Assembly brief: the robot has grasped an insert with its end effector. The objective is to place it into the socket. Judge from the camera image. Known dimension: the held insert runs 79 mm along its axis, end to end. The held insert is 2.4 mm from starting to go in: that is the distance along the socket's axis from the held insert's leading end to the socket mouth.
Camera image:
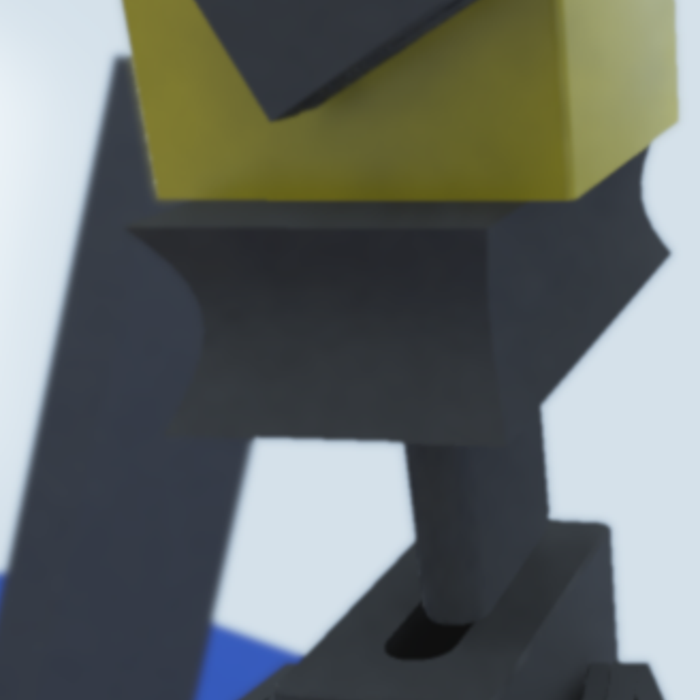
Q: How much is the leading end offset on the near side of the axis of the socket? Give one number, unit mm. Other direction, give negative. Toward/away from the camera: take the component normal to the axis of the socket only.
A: -0.5
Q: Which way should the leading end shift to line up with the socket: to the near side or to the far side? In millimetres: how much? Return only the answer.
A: near side, 0.5 mm
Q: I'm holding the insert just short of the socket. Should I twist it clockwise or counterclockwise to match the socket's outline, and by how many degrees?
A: Clockwise, 2 degrees.
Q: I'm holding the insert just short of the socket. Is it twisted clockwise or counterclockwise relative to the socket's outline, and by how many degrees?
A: Counterclockwise, 2 degrees.
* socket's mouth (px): (460, 595)
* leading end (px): (492, 566)
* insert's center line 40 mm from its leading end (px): (446, 111)
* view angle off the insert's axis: 66°
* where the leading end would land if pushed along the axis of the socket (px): (494, 589)
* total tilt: 0°
